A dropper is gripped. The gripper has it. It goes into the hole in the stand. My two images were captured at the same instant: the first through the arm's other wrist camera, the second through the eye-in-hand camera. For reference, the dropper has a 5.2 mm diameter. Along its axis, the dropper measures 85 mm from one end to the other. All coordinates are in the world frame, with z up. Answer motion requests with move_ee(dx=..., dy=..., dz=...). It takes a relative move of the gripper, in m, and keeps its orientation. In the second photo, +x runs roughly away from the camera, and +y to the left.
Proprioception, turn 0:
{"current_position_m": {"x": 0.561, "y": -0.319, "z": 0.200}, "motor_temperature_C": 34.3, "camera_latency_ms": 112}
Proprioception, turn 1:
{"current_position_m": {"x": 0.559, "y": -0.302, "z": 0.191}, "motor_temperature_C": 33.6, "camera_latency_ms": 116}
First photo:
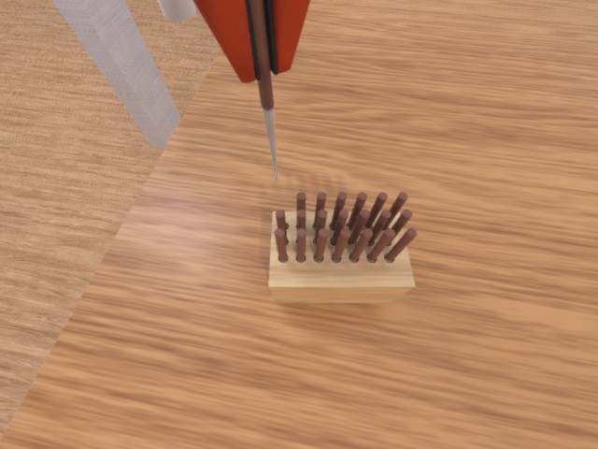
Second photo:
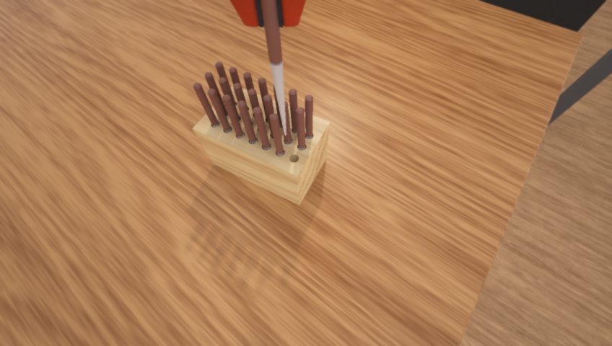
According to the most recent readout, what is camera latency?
116 ms
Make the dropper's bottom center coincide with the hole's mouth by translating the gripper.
move_ee(dx=0.010, dy=-0.003, dz=-0.040)
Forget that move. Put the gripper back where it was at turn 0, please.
move_ee(dx=0.002, dy=-0.017, dz=0.009)
